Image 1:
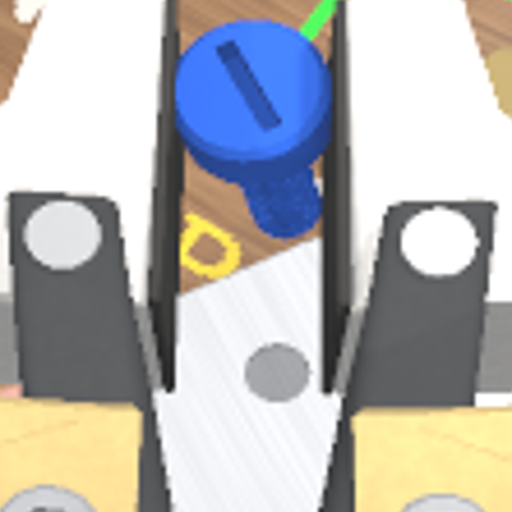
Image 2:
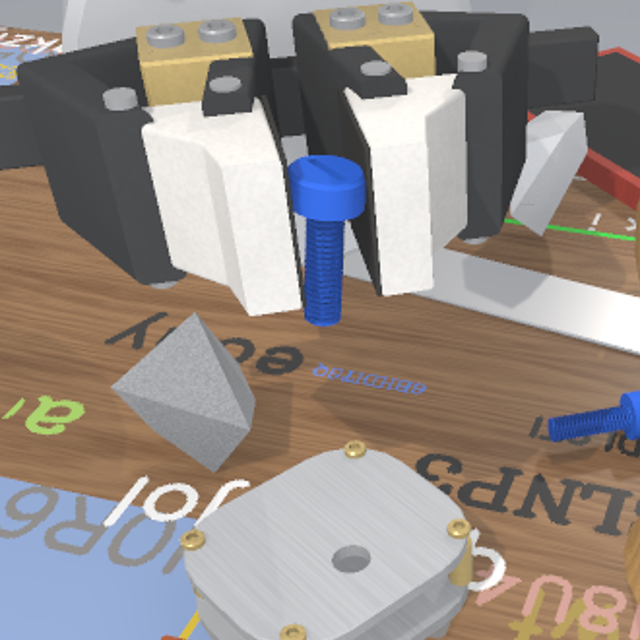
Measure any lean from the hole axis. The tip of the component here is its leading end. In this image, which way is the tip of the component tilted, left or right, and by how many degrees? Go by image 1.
Right, 8 degrees
